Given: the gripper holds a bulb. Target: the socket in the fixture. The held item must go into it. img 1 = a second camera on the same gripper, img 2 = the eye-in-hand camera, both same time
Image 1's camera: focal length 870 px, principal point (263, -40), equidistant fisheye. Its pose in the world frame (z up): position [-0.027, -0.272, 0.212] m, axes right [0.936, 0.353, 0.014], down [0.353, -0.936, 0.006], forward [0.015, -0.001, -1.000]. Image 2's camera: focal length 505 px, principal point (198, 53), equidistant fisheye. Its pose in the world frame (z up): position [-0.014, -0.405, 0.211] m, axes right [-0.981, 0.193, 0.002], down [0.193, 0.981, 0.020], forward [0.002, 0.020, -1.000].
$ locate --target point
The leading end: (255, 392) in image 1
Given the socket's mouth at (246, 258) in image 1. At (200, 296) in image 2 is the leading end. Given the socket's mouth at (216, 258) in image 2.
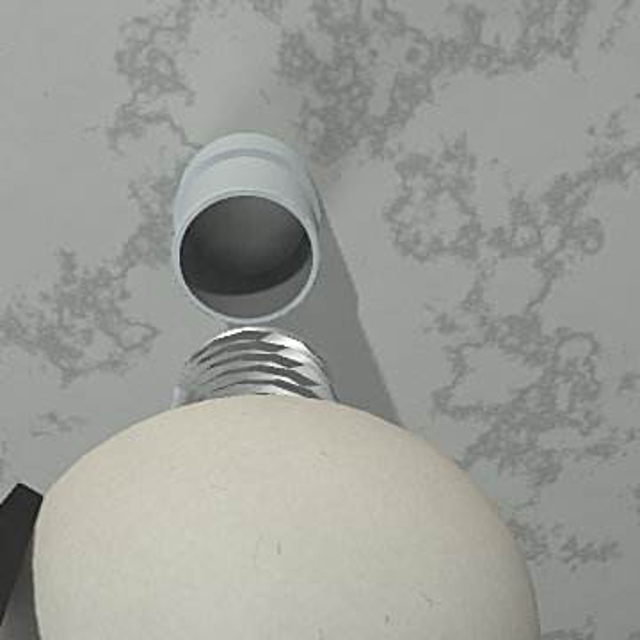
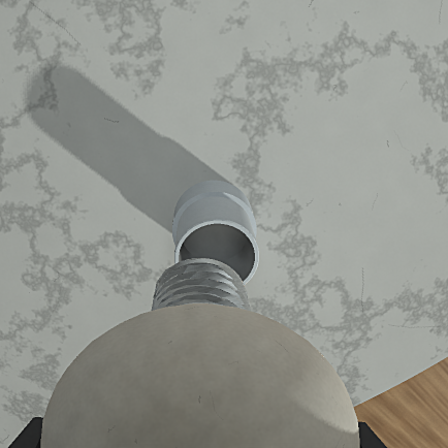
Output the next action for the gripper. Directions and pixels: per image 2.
Move the bulb 6 mm right and 7 mm away from the camera. Then guide it straight in.
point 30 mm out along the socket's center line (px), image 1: (245, 317)
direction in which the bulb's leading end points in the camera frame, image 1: [-0.03, 0.00, 1.00]
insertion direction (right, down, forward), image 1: [-0.01, -0.01, 1.00]
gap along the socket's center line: 41 mm
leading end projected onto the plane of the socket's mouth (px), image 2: (199, 241)
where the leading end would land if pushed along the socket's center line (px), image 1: (254, 298)
